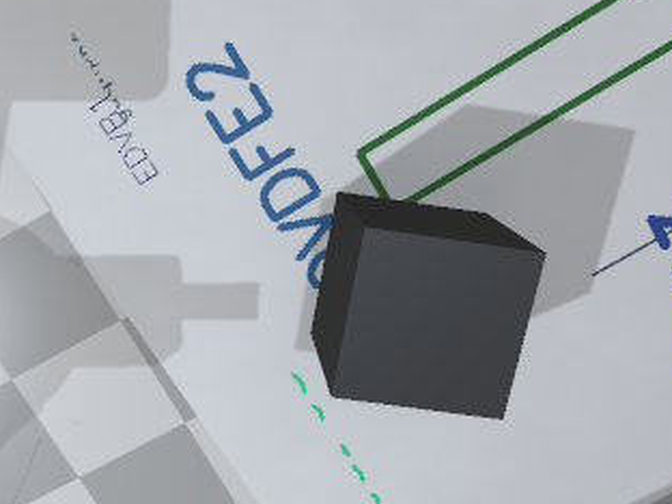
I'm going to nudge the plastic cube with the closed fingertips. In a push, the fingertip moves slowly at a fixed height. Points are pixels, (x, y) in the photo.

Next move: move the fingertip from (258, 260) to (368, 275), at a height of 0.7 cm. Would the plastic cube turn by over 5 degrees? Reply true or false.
false
